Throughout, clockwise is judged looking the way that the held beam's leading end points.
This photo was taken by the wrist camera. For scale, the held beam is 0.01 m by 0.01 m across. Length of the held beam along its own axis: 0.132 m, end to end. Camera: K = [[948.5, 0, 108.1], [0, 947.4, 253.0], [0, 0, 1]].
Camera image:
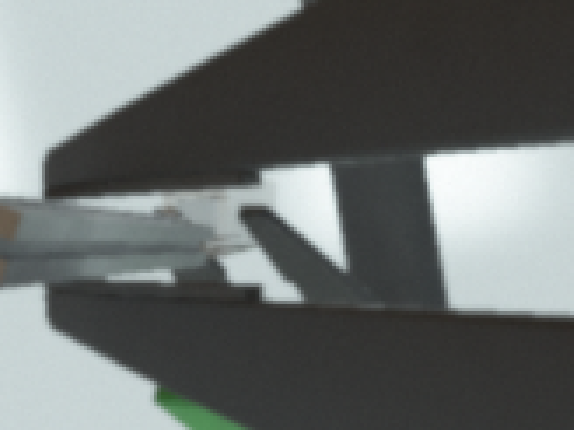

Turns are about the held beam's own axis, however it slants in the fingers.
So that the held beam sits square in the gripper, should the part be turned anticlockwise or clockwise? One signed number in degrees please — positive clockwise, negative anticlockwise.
-20
